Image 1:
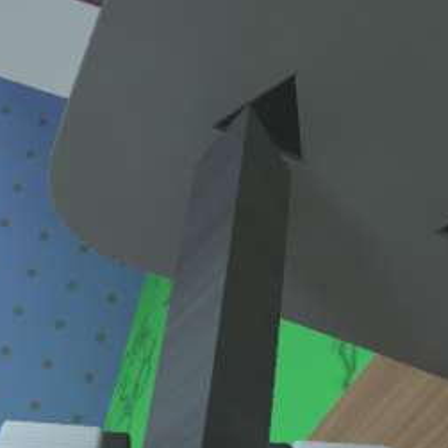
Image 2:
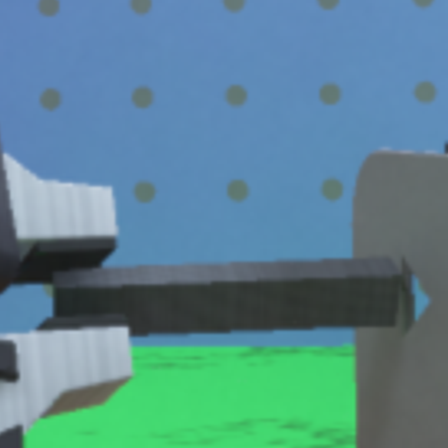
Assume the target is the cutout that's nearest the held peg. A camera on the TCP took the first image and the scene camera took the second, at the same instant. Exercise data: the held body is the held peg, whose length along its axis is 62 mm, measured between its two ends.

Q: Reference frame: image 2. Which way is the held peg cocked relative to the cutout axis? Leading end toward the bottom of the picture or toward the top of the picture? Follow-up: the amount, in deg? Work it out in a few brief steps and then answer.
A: Leading end at [396, 286]
50 mm back along its center line: [118, 296]
If it were straight, that would be at [128, 300]
The difference has a component of 4.6 px toward the top of the picture
At about 5.67 px/mm, that's 4.6 / 5.67 = 0.8 mm
Its rear end leans asin(0.8 / 50) = 1° that way, so its leading end points toward the bottom of the picture
Final answer: 1° down
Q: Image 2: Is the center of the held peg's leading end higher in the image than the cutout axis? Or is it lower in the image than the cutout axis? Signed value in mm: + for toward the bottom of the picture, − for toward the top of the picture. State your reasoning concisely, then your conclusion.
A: Leading end at [396, 286], cutout at [411, 297]
Gap along the axis ≈ 1.4 mm
Pushed straight in, it lands at [403, 285]
Its miss has a component of 12.3 px toward the top of the picture
Scale that way ≈ 5.55 px/mm
Offset = 12.3 / 5.55 = 2.2 mm
Final answer: -2.2
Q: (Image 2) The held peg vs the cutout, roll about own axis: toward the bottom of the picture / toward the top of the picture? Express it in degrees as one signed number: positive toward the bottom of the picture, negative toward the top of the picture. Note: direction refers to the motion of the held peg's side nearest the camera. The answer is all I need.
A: -19
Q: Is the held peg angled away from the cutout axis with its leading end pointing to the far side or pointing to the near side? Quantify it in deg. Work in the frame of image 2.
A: 12° to the near side
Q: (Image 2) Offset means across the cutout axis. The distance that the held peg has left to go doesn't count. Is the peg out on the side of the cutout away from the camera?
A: Yes
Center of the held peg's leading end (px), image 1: [245, 147]
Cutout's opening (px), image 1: [270, 124]
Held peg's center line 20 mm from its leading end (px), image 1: [231, 254]
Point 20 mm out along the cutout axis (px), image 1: [274, 201]
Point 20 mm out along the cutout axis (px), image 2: [306, 303]
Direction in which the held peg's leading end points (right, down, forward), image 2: [0.99, -0.02, 0.14]
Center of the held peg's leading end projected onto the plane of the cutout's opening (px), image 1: [245, 143]
